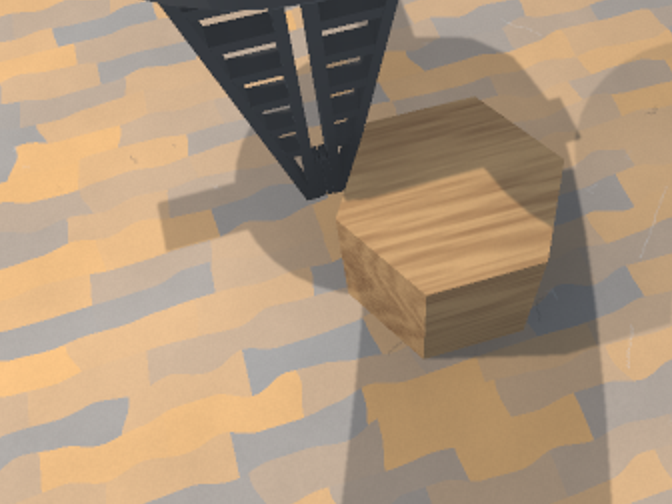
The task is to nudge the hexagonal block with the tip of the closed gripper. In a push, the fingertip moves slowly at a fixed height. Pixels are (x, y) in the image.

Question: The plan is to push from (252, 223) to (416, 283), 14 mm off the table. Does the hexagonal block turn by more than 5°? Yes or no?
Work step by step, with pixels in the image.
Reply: In the image, it goes mostly right.
The center of mass is at (448, 231). Projected to the push's height, it's at (447, 242).
The push's line passes below the center of mass.
Pushing right, below the center of mass, turns it counterclockwise.
Answer: Yes
